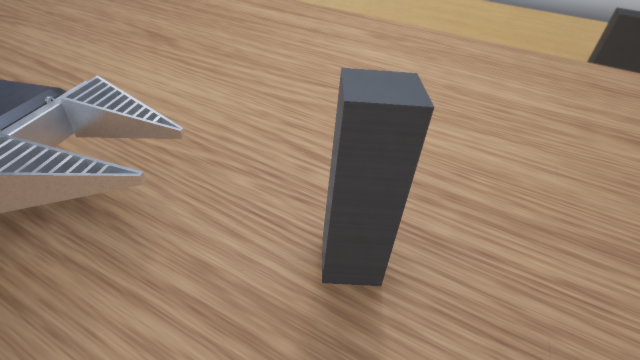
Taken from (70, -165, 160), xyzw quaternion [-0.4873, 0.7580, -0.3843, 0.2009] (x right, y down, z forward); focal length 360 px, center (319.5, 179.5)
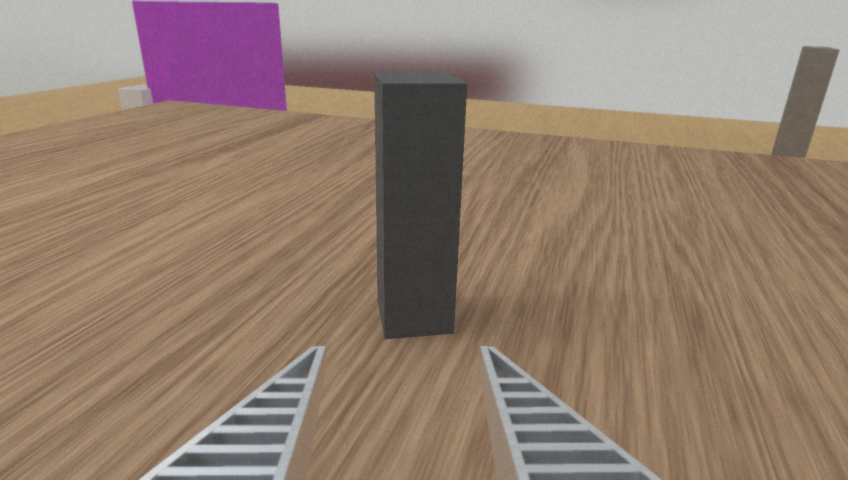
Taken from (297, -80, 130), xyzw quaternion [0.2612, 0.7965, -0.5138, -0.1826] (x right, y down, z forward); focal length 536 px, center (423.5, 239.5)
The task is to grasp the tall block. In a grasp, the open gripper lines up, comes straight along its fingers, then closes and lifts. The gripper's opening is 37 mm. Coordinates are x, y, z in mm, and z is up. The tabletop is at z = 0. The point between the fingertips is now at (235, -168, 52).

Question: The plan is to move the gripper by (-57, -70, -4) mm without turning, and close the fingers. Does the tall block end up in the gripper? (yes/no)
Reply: yes

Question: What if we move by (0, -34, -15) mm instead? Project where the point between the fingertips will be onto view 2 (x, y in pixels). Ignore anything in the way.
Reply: (336, 340)

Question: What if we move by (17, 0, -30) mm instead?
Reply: (347, 478)

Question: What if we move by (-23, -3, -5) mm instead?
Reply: (467, 335)

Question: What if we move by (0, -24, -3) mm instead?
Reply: (352, 321)
